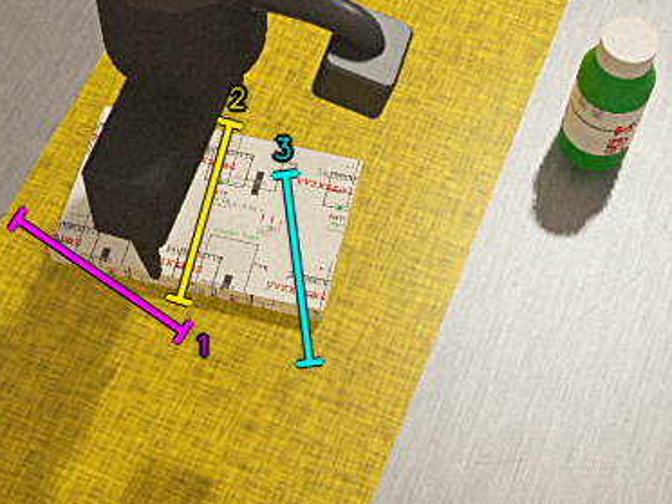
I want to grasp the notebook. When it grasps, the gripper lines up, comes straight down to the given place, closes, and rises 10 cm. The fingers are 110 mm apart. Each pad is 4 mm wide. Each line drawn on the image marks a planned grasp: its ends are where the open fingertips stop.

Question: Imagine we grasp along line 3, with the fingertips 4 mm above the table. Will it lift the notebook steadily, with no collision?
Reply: No
